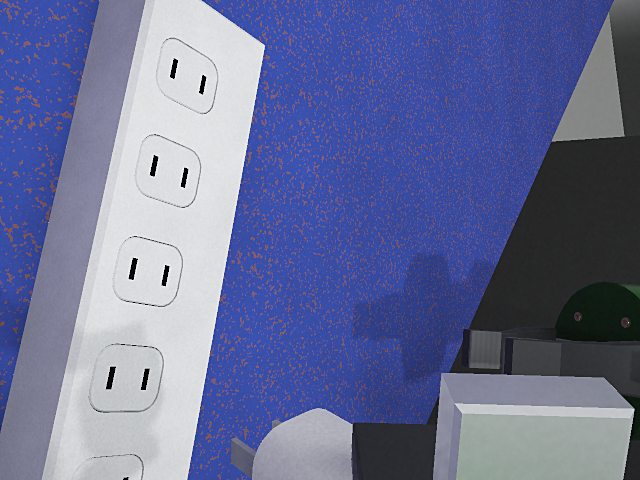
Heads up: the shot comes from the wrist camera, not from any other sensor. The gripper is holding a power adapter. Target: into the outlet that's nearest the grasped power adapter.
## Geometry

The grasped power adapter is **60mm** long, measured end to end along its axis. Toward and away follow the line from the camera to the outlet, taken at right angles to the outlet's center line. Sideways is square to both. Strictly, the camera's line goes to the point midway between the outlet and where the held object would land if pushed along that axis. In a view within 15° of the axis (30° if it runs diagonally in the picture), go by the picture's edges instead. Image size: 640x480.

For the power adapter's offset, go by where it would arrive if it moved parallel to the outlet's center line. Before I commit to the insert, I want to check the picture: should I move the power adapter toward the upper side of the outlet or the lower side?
Move it toward the upper side in the picture.

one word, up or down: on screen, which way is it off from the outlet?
down

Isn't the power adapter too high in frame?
No

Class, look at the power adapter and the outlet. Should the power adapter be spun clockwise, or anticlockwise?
clockwise

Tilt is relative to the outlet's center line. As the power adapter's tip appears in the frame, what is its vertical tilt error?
Tip tilted up

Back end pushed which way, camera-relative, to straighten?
Away from the camera.
